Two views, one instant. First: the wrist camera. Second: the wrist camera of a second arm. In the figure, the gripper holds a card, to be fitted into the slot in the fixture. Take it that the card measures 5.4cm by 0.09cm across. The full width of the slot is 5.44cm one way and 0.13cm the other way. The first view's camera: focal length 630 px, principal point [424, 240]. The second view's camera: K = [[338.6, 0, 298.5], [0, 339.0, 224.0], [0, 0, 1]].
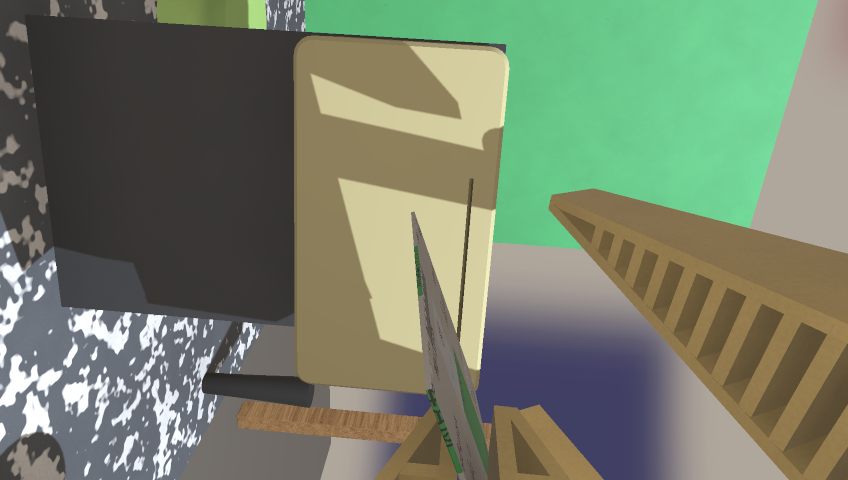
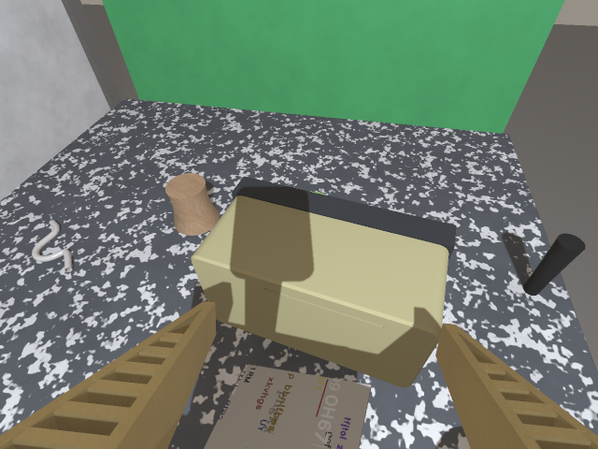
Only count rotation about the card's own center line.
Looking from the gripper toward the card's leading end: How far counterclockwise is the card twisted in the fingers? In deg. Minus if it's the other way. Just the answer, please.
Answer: 21

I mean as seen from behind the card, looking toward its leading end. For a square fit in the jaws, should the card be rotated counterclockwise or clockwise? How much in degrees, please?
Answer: clockwise, 21°
